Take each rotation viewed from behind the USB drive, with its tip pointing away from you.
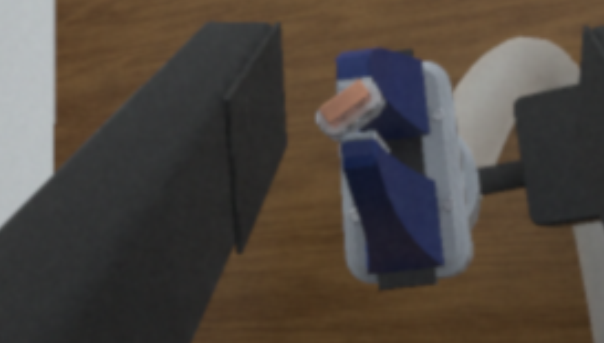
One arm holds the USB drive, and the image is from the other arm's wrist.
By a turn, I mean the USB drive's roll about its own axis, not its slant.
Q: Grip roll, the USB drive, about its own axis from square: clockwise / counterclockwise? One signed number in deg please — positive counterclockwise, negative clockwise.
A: -32

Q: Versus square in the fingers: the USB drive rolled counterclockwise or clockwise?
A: clockwise
